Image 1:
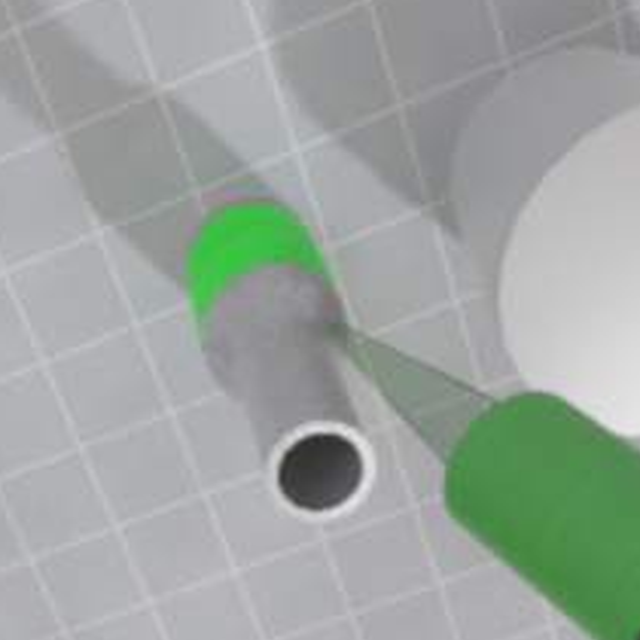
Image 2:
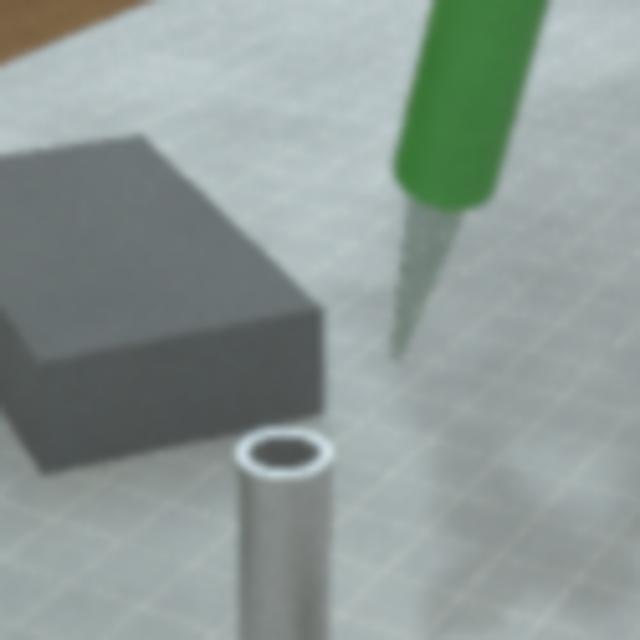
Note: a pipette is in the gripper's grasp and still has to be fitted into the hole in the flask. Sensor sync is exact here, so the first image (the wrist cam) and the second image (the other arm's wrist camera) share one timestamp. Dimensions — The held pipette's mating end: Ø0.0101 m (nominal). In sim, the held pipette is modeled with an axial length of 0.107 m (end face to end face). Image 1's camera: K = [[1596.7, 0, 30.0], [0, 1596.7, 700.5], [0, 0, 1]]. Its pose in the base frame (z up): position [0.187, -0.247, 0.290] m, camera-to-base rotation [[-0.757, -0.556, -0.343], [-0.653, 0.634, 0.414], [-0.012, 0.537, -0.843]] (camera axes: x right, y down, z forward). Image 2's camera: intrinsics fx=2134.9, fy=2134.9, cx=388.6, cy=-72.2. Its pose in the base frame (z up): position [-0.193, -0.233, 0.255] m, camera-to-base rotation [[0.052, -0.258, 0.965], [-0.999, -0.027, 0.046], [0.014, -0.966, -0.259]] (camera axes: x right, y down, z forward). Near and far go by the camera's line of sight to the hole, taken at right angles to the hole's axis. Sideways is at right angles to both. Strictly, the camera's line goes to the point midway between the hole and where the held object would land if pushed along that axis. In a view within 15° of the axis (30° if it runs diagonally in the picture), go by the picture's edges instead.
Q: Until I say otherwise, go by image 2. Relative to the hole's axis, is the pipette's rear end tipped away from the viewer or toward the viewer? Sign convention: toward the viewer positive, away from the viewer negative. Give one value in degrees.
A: 19

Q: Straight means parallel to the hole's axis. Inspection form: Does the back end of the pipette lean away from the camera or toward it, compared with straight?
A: The back end leans 19° toward the camera.

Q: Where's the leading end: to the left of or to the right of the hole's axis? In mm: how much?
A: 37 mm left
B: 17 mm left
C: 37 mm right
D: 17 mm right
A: D

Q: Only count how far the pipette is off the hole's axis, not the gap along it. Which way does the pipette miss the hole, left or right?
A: right

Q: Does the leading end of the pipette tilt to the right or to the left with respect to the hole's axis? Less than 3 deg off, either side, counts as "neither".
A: left

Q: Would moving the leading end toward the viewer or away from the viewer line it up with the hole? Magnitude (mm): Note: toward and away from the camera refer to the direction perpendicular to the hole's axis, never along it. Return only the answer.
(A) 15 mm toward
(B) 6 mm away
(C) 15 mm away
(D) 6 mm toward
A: A

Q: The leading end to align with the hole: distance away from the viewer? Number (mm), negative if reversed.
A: -15
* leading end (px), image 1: [334, 328]
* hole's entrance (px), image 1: [320, 472]
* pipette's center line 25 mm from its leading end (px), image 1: [444, 412]
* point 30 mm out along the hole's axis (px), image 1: [356, 577]
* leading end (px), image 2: [396, 355]
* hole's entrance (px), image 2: [284, 452]
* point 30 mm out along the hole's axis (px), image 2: [284, 271]
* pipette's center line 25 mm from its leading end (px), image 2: [427, 239]
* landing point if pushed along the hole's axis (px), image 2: [395, 405]
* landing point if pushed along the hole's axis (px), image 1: [323, 304]

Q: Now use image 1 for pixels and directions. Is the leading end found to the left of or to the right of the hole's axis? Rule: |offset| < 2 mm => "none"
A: right

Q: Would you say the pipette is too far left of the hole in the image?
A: No
